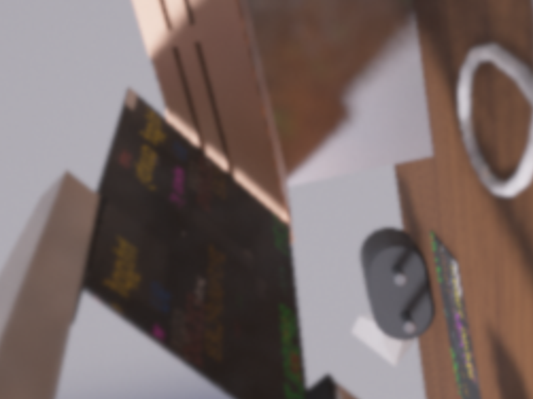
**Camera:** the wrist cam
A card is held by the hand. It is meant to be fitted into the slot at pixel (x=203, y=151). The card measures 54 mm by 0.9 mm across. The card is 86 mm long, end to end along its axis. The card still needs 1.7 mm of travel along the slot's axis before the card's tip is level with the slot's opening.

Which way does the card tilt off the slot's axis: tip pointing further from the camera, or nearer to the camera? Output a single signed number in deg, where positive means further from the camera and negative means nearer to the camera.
0

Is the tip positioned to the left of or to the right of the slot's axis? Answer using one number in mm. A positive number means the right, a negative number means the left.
2

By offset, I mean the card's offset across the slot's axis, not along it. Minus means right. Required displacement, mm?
2 mm

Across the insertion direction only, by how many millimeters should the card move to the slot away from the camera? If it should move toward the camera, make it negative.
-1 mm

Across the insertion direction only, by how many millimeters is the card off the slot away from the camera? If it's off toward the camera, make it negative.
+1 mm

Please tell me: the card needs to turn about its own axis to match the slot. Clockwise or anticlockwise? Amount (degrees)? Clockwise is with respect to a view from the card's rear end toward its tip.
33 degrees clockwise

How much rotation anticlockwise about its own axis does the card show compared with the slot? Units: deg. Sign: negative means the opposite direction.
33
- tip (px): (212, 159)
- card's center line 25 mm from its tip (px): (209, 205)
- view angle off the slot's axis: 24 degrees
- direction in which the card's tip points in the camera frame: [-0.02, -0.52, 0.85]
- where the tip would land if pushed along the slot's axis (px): (212, 156)
